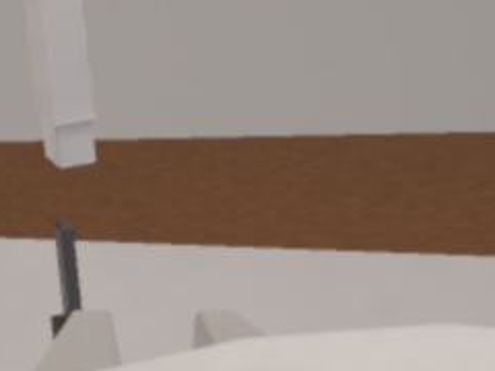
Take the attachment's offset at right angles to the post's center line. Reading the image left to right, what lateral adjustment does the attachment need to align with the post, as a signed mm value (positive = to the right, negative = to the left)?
-3.5 mm
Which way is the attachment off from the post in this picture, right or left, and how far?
Right, 3.5 mm
